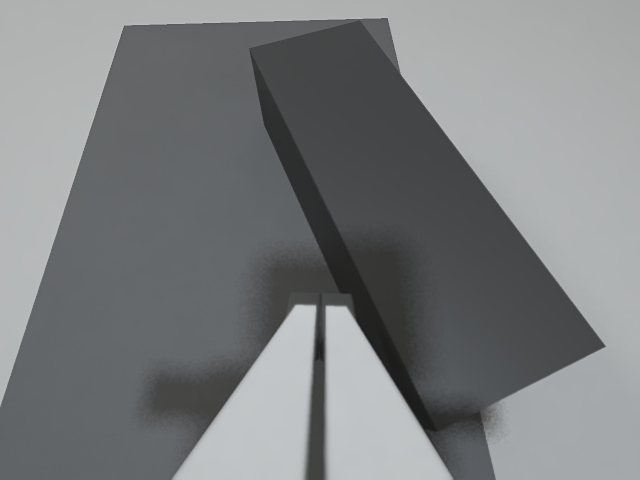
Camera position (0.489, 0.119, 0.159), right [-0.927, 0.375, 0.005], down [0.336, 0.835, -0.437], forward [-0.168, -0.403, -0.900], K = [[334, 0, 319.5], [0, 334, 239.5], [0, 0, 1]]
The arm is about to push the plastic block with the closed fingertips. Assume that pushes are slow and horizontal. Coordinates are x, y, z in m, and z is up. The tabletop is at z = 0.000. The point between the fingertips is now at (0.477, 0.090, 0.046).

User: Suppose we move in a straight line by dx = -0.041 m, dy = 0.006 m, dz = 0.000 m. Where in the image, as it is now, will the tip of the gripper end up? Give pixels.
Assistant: (433, 276)

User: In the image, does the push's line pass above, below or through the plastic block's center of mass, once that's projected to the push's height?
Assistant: Below it

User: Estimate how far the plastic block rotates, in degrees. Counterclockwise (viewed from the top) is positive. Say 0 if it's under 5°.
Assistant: 18

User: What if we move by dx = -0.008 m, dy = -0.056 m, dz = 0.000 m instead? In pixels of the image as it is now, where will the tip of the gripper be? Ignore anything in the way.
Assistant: (289, 172)

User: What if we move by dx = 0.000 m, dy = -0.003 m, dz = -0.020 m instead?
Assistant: (318, 309)
